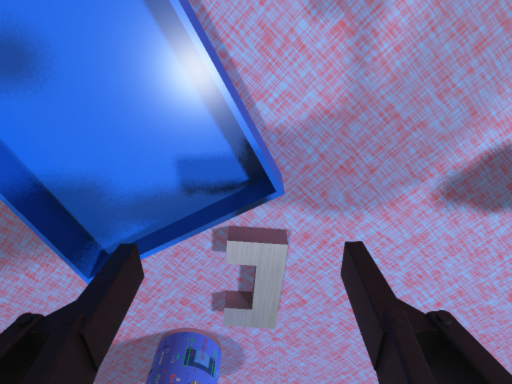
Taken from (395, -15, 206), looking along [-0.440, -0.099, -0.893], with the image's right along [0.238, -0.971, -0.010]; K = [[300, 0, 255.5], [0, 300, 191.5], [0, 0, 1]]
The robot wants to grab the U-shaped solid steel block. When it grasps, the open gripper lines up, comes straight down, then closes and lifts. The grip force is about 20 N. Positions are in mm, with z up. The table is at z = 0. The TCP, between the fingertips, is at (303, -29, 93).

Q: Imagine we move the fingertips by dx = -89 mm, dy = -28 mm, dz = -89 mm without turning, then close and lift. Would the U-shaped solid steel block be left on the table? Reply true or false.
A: false

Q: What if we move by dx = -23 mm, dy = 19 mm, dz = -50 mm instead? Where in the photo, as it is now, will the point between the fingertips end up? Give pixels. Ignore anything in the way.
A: (208, 231)

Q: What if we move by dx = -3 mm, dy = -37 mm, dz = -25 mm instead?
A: (307, 247)
